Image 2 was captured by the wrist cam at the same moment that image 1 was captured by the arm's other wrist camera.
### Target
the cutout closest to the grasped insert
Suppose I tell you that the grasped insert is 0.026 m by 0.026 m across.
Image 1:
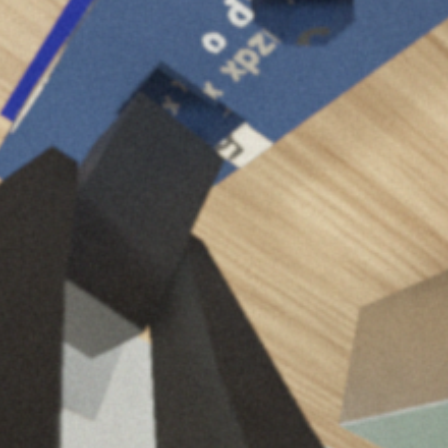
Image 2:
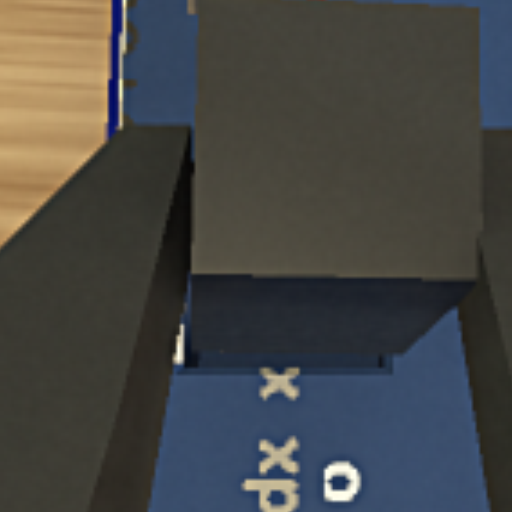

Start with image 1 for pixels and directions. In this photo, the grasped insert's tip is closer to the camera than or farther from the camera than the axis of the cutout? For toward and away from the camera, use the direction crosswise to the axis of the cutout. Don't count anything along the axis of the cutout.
closer
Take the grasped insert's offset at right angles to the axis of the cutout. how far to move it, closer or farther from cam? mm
farther, 0.8 mm
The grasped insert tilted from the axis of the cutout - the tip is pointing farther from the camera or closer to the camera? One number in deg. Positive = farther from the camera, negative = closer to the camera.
2
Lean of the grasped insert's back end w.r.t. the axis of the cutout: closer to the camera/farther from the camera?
closer
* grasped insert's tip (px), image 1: (157, 150)
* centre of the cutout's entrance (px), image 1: (177, 119)
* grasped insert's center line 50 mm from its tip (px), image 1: (69, 309)
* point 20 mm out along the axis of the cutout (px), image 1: (153, 177)
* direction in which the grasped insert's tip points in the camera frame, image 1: [0.37, -0.75, 0.55]
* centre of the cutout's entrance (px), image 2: (285, 268)
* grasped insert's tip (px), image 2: (298, 249)
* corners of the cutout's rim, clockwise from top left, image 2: (187, 171), (384, 173), (385, 366), (182, 366)
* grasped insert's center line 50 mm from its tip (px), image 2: (338, 139)
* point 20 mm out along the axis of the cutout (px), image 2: (280, 233)
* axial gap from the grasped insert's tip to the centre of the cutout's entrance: 12.4 mm
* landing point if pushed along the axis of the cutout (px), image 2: (300, 269)
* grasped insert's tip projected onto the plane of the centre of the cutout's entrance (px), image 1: (171, 115)
